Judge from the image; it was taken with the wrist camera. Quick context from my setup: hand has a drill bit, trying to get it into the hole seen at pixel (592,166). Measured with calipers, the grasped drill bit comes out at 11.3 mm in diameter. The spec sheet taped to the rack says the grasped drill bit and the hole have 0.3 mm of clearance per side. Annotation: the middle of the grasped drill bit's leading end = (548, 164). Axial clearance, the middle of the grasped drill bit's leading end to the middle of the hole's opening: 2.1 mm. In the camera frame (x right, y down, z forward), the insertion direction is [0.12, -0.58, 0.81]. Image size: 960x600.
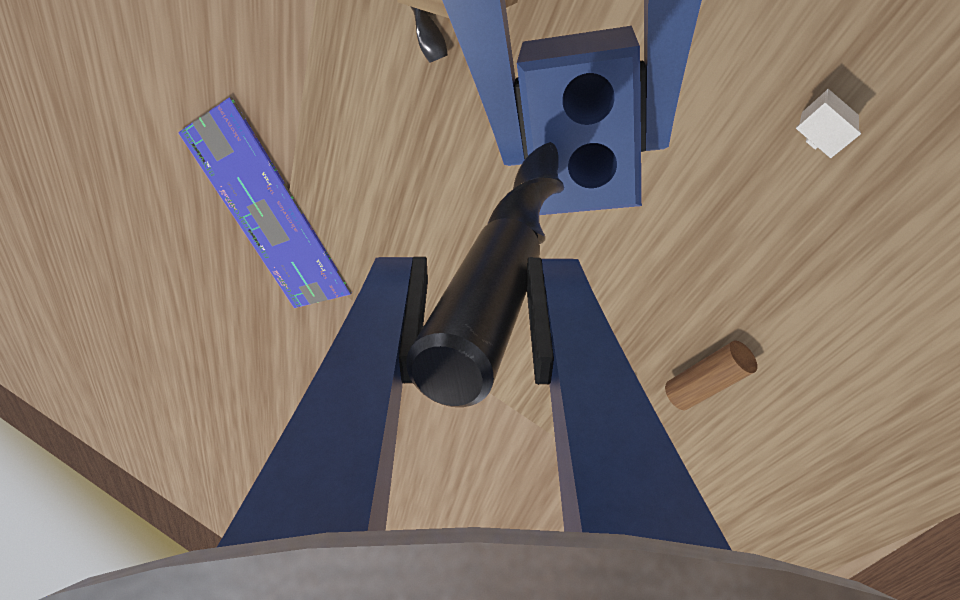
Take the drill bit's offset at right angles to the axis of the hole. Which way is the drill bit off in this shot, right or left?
It's off to the left.
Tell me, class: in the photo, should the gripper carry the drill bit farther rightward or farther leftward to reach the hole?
It should carry it farther rightward.
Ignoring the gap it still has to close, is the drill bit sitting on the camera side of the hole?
Yes
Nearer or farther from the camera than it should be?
nearer
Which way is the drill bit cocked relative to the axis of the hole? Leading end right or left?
right
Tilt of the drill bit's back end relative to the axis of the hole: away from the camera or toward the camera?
toward
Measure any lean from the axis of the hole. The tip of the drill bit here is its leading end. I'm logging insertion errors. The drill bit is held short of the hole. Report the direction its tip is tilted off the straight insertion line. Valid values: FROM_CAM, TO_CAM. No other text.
FROM_CAM
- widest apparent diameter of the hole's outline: 49 px
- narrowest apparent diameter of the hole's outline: 45 px
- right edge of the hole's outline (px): (616, 165)
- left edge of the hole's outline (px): (568, 166)
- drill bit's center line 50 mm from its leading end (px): (507, 251)
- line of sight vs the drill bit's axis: 19°
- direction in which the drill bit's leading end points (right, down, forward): [0.24, -0.49, 0.84]
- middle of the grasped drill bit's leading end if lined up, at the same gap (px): (592, 169)
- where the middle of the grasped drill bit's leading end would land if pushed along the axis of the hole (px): (548, 161)
